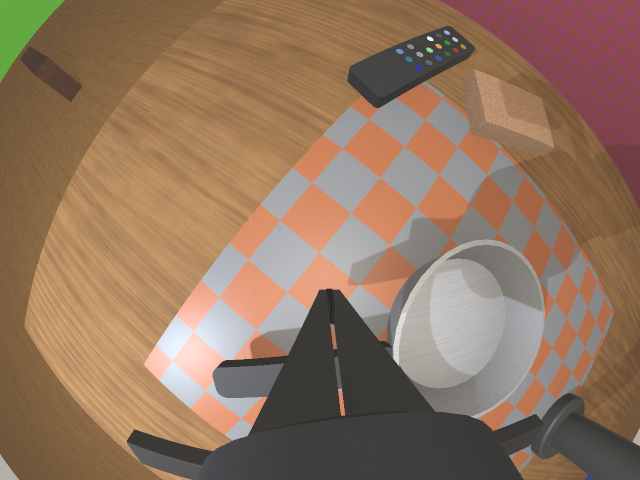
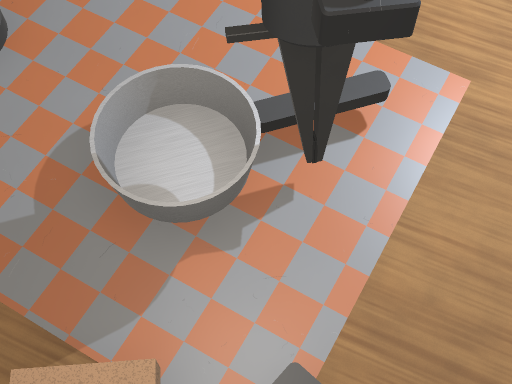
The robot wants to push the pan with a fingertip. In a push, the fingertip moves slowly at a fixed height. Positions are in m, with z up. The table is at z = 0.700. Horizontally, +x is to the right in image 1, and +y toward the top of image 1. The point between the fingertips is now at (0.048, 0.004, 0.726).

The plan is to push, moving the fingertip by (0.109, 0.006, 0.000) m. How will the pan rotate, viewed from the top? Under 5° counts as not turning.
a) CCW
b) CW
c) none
b
